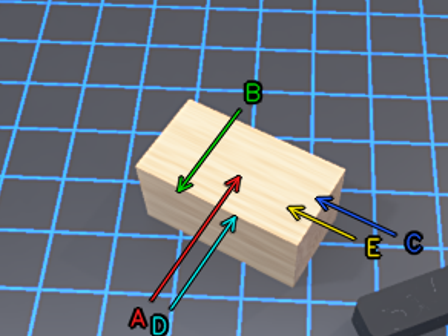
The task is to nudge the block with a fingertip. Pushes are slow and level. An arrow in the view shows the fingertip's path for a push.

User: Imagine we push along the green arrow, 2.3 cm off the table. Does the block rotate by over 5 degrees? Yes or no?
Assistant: Yes
